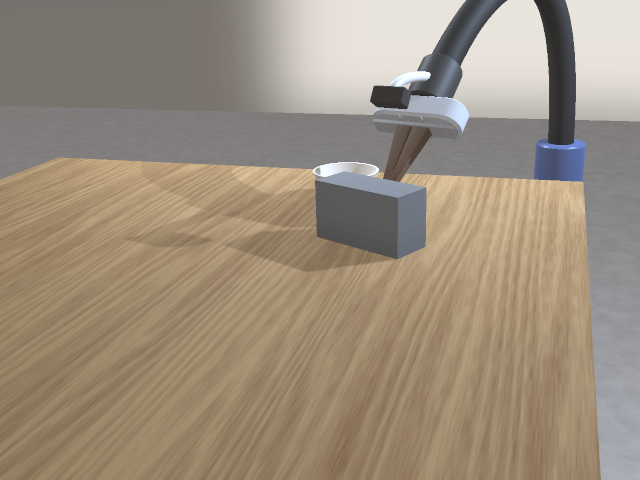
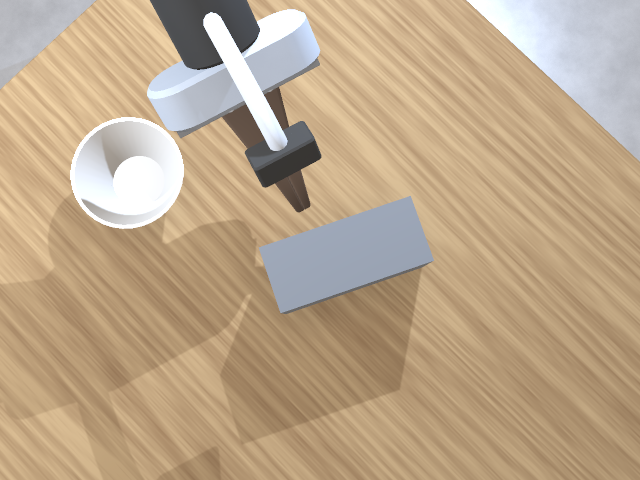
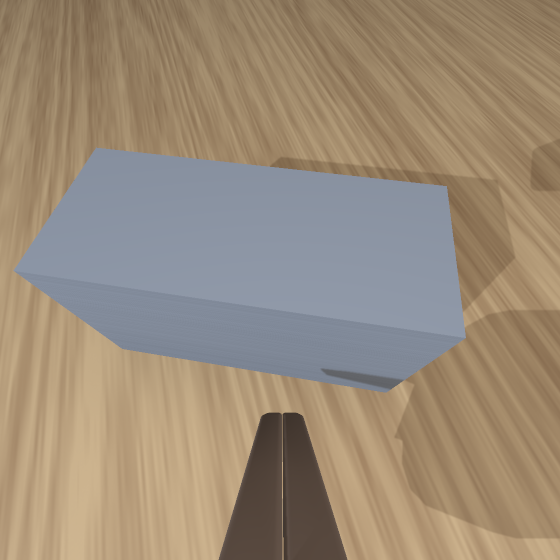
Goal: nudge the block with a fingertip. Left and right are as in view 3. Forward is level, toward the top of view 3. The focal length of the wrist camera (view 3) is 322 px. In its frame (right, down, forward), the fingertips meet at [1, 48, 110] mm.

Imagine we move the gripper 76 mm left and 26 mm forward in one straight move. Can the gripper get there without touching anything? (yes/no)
yes

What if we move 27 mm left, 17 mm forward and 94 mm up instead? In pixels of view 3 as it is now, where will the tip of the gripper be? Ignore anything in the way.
[43, 158]

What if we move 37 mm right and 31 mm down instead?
[369, 427]

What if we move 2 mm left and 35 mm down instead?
[278, 428]

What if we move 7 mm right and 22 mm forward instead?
[300, 356]

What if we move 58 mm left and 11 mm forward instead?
[120, 384]

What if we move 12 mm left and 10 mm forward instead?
[247, 389]
